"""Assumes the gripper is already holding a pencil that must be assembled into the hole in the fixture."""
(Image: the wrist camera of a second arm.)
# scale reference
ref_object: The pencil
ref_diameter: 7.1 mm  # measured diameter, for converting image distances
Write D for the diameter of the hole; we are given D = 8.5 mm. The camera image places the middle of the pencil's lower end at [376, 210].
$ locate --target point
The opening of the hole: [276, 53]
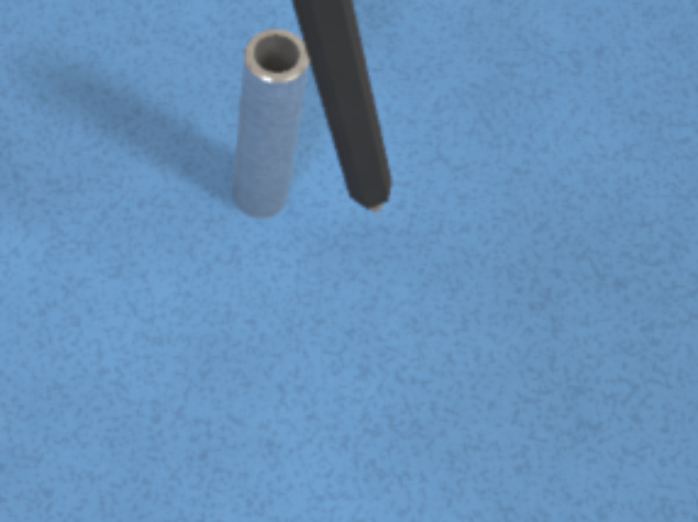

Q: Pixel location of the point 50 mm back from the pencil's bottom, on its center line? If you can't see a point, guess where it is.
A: [337, 59]
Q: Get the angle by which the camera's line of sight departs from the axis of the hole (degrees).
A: 35°
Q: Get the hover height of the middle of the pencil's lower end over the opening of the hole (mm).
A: 10.4 mm
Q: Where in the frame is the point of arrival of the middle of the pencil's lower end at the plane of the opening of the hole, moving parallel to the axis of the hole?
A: [368, 240]
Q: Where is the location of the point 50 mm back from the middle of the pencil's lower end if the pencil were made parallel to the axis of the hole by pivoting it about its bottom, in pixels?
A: [427, 27]
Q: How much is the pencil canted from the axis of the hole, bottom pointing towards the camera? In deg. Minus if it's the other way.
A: -7
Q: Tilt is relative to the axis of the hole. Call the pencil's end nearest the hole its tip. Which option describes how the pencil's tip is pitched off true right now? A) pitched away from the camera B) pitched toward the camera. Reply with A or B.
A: A
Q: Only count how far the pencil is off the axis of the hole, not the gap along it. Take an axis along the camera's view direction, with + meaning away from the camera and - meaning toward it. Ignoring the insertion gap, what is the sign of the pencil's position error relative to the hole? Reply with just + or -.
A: -
